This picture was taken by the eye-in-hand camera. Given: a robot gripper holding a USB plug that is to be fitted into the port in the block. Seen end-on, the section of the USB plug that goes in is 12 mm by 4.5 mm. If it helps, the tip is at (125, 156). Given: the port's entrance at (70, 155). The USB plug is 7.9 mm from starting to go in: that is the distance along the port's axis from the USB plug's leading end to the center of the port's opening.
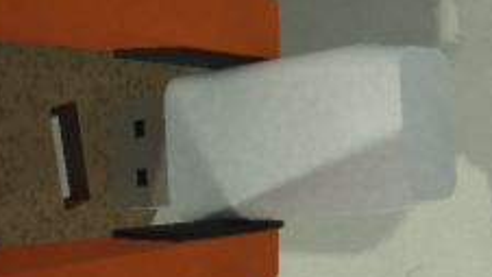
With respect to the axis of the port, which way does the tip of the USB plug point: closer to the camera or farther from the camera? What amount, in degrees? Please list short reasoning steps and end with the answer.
If it were straight, the USB plug would be seen about 53° from end-on
It's seen about 37° from end-on
Its rear end leans 53 - 37 = 16° closer to the camera, so its tip points farther from the camera
=> Farther, 16 deg
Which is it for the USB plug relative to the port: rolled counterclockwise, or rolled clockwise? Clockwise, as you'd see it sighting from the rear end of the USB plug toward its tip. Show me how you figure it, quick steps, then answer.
Across its tip, its midline runs from (122, 103) to (128, 209)
Matched to the port, that would run from (113, 104) to (137, 207)
So it's rolled about 13° clockwise
=> Clockwise
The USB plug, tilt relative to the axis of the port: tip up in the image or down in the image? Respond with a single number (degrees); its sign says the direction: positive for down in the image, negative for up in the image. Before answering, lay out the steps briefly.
Tip at (125, 156)
30 mm back along its center line: (319, 135)
If it were straight, that would be at (366, 158)
The difference has a component of 22.1 px up in the image
At about 10.23 px/mm, that's 22.1 / 10.23 = 2.2 mm
Its rear end leans asin(2.2 / 30) = 4° that way, so its tip points down in the image
=> 4
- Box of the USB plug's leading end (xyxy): [106, 103, 144, 210]
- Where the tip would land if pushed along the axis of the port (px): (71, 155)
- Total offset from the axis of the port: 0.1 mm
